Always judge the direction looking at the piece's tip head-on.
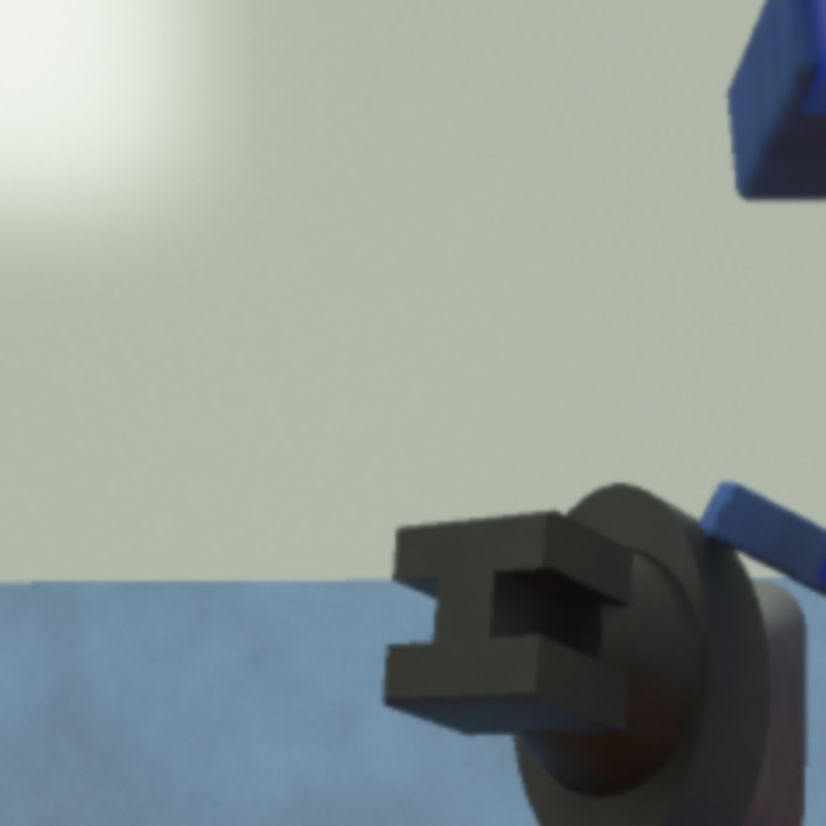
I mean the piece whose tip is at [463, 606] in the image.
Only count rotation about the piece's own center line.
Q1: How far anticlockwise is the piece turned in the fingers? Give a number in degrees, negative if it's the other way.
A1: +29

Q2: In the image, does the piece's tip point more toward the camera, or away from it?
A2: toward
